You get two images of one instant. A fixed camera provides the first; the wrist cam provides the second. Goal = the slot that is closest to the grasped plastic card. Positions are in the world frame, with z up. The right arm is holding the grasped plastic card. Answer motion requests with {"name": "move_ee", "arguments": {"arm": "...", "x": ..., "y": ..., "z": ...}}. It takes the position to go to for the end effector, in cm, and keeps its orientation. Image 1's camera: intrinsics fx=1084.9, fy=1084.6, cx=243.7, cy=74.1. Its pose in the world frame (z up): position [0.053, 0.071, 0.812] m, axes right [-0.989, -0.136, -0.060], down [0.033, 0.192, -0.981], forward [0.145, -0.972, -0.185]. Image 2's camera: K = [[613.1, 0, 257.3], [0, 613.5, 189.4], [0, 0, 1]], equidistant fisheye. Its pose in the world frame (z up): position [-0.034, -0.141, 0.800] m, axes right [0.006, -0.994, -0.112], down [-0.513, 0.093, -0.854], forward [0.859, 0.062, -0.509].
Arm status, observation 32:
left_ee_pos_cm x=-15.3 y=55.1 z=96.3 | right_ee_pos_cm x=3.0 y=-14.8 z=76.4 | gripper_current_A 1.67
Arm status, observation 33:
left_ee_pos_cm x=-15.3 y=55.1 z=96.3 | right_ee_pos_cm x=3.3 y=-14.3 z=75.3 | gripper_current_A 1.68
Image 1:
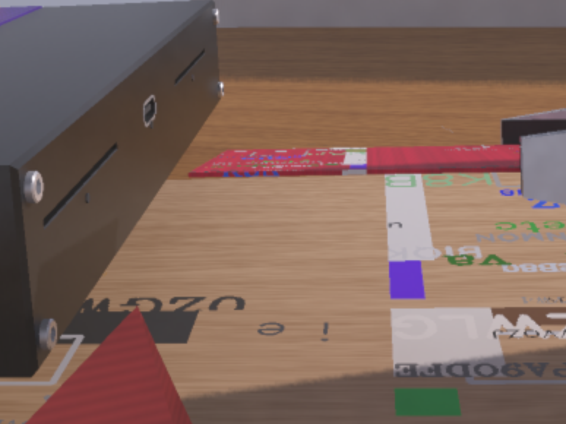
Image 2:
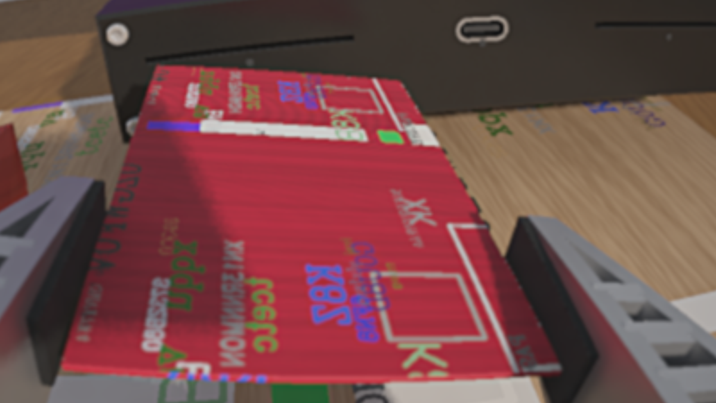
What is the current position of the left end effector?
x=-15.3 y=55.1 z=96.3
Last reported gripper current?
1.68 A
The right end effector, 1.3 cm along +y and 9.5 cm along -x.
{"name": "move_ee", "arguments": {"arm": "right", "x": -6.2, "y": -13.0, "z": 75.3}}
